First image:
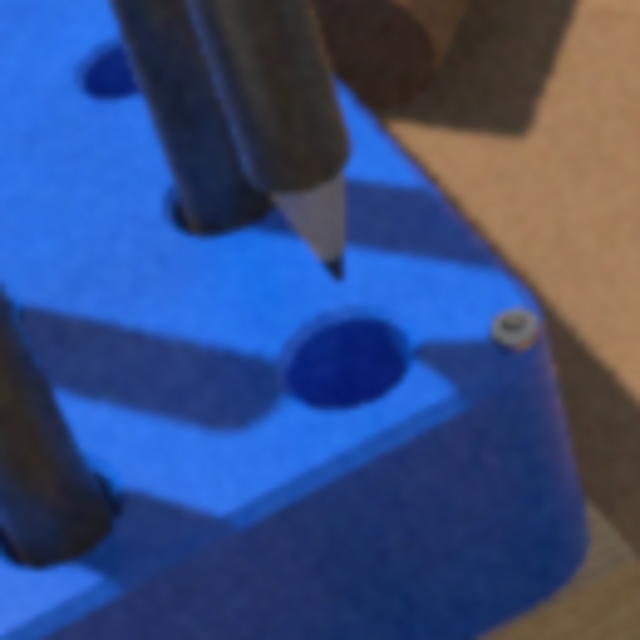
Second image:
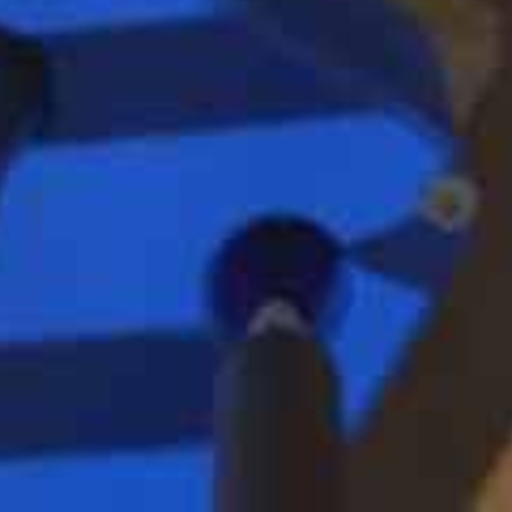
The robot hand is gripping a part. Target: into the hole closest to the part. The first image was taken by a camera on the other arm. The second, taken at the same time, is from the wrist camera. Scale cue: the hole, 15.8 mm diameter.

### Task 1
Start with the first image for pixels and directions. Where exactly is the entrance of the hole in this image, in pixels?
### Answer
(347, 356)
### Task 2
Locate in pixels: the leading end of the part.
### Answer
(339, 278)
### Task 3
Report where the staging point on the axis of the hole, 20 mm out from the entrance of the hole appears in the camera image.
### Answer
(306, 232)
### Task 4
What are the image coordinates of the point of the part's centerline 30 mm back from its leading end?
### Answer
(276, 84)
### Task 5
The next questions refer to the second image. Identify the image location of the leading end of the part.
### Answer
(275, 297)
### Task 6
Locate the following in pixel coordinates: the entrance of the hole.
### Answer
(283, 293)
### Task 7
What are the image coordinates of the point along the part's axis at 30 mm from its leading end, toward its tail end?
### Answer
(280, 450)
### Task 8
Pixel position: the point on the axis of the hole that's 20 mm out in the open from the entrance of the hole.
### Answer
(281, 378)
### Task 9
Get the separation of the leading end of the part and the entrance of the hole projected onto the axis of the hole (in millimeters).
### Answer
9.5 mm
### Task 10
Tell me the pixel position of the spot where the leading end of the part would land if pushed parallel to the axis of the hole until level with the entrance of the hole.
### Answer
(276, 260)
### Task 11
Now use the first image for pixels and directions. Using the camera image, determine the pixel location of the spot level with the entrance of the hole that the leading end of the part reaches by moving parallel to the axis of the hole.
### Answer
(357, 335)
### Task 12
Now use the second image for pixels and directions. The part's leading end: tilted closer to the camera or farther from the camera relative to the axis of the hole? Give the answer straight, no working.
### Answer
closer
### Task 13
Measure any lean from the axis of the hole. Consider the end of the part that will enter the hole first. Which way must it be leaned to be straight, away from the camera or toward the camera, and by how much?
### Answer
Away from the camera, 2°
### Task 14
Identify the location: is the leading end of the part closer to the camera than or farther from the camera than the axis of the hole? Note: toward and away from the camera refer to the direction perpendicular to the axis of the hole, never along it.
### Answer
closer
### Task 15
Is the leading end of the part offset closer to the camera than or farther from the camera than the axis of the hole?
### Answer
closer
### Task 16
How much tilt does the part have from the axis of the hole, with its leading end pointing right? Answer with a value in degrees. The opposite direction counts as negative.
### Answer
-2
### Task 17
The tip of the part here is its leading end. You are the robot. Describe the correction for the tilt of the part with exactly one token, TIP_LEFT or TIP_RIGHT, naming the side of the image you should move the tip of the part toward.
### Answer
TIP_RIGHT
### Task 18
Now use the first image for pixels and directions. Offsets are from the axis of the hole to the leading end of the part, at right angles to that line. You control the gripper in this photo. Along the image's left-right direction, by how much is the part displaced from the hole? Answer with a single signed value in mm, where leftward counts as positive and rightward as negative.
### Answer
-1.9 mm
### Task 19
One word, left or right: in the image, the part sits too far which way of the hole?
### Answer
right
